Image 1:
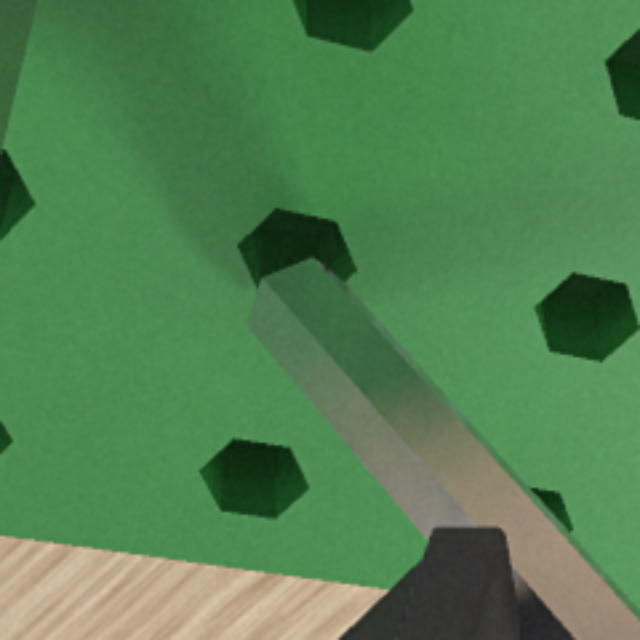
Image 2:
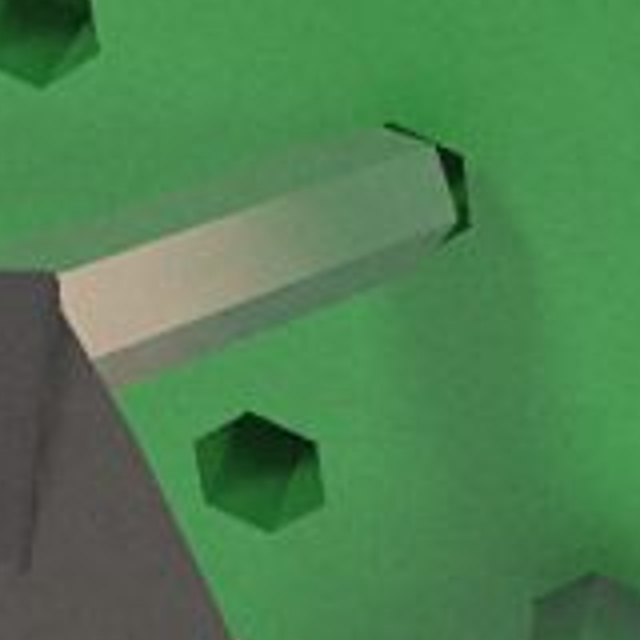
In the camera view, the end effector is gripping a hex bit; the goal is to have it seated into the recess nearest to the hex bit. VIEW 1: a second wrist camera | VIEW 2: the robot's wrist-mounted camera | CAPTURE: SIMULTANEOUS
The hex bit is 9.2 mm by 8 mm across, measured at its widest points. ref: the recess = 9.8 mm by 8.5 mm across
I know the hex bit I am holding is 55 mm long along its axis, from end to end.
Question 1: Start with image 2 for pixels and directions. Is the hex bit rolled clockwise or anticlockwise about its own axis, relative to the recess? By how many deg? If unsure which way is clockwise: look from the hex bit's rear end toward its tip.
anticlockwise, 21°

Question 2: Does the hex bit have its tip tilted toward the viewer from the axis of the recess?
no

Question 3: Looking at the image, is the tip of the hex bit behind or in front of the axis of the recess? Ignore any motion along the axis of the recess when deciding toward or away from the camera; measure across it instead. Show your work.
Image 2: tip at (401, 195), recess at (399, 193)
Image 1: tip at (293, 300), recess at (297, 258)
Let g be the gap along the axis, d the offset away from image 2's camera, and s the offset to the right in image 2
s ≈ 0.2 mm
In image 2 it looks 0.1 mm out along the axis: 0.5 g + 0.87 d = 0.1
In image 1 it looks 3.5 mm out along the axis: 0.51 g - 0.86 d - 0.06 s = 3.5
Solving: g = 3.6 mm, d = -2.0 mm
=> in front

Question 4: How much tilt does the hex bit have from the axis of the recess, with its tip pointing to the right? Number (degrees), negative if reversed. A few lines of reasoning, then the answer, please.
Tip at (401, 195)
20 mm back along its center line: (184, 274)
If it were straight, that would be at (334, 368)
The difference has a component of 174.6 px to the left
At about 18.29 px/mm, that's 174.6 / 18.29 = 9.5 mm
Its rear end leans asin(9.5 / 20) = 28° that way, so its tip points to the right
=> 28
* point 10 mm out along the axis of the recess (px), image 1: (297, 322)
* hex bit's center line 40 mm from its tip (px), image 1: (555, 600)
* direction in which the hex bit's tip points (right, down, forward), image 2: [0.63, -0.30, 0.71]
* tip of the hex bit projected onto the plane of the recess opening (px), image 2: (412, 168)
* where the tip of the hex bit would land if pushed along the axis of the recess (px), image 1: (293, 278)
